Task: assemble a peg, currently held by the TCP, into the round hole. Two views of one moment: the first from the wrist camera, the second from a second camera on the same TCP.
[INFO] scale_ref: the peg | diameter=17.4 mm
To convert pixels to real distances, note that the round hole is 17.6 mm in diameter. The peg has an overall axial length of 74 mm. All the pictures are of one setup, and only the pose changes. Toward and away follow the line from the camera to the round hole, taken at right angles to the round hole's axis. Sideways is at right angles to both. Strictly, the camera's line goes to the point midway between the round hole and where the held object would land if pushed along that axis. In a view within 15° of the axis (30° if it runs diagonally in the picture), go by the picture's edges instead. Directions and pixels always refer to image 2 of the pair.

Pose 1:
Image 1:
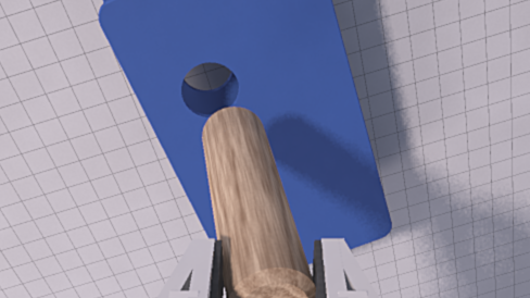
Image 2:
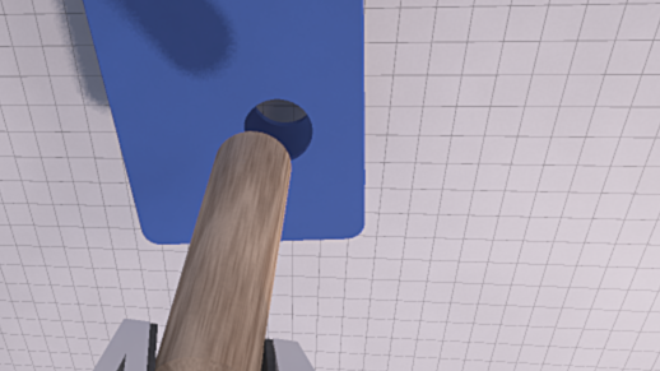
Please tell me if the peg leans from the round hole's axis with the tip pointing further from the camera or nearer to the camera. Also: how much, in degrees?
Further, 0.2°

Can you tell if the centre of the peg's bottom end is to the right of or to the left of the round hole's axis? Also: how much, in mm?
Left, 4.3 mm

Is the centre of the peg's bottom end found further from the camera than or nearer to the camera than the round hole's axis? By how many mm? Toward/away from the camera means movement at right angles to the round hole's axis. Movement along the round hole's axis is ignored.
Nearer, 3.7 mm

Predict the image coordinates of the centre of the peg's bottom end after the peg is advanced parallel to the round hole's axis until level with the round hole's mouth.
(263, 115)

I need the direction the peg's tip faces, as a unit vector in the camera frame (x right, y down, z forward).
[0.16, -0.69, 0.70]

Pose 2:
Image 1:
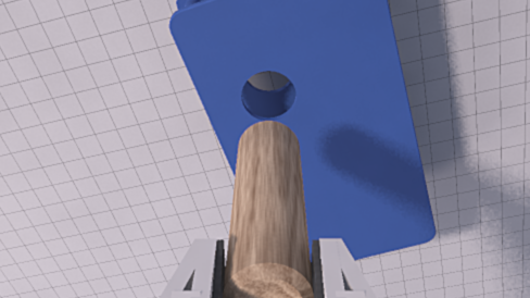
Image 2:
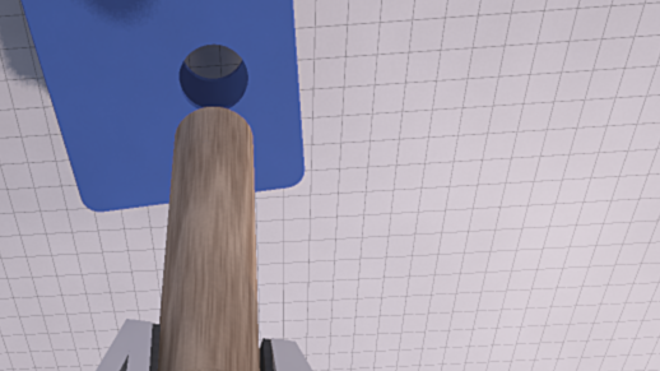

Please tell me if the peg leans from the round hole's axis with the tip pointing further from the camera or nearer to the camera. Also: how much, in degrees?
Nearer, 8.1°

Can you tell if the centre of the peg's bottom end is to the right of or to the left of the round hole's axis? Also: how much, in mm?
Left, 0.1 mm

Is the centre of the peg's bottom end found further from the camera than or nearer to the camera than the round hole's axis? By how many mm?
Further, 0.1 mm

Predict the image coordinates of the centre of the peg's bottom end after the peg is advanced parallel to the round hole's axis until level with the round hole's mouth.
(213, 79)

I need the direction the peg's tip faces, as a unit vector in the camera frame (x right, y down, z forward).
[0.02, -0.77, 0.64]

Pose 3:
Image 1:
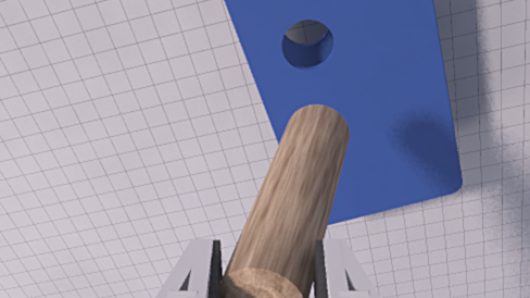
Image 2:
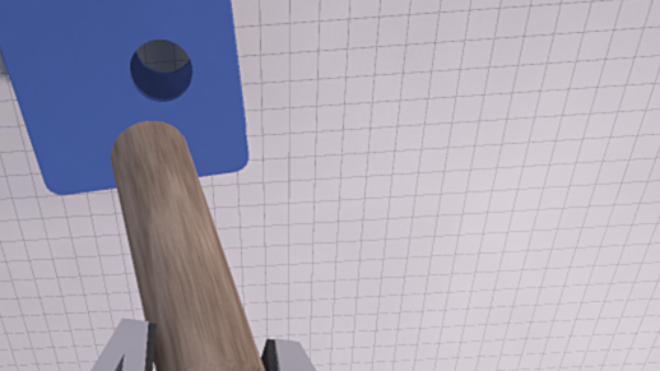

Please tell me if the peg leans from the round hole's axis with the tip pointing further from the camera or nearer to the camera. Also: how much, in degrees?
Nearer, 3.7°

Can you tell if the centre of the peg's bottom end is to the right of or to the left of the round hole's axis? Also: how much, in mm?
Left, 0.8 mm

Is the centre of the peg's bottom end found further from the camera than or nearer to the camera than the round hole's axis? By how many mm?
Nearer, 2.0 mm

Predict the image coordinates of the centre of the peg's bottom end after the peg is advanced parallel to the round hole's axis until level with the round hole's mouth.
(159, 63)

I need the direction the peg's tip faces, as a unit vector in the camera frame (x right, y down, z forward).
[-0.20, -0.72, 0.67]

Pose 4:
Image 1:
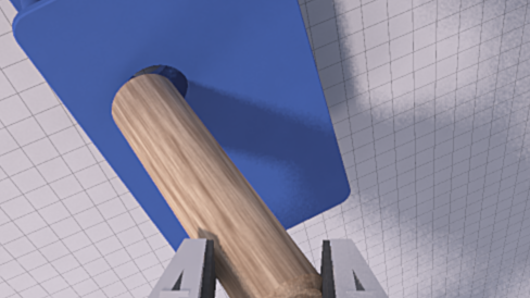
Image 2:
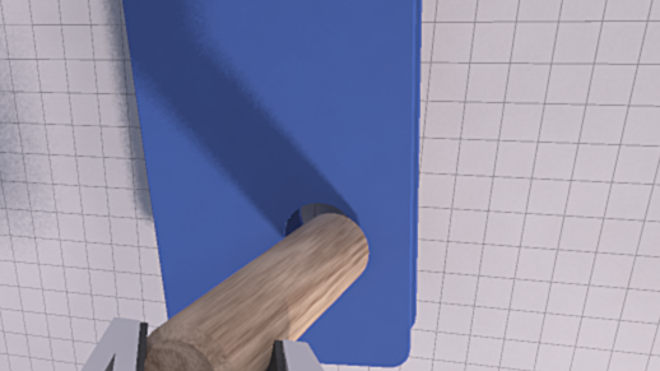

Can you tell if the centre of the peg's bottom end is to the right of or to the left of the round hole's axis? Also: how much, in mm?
Right, 4.3 mm

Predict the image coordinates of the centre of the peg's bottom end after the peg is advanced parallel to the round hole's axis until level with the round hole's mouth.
(336, 245)

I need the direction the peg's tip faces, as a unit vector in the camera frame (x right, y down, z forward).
[0.47, -0.38, 0.80]

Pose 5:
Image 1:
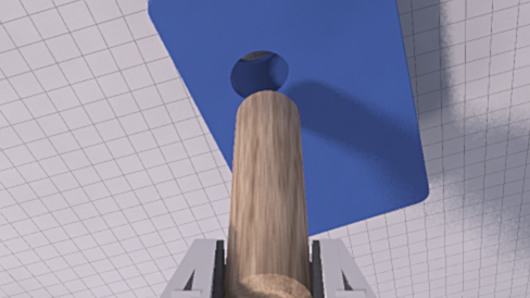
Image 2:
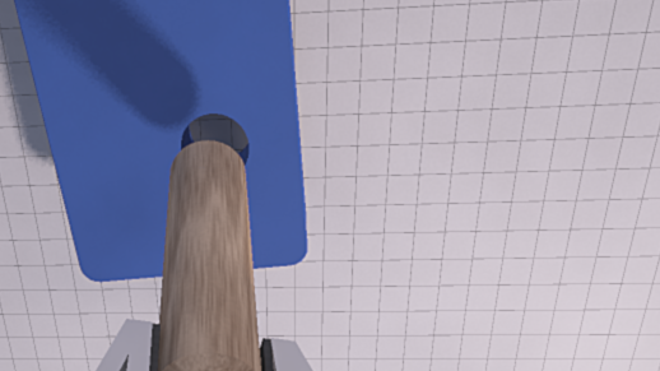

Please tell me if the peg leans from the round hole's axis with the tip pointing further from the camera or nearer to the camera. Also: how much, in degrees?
Nearer, 8.7°

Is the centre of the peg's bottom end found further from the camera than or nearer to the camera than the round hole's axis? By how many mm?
0.0 mm

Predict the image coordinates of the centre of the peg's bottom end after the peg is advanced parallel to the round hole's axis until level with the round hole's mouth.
(214, 148)

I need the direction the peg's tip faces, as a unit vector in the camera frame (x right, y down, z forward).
[0.00, -0.66, 0.75]
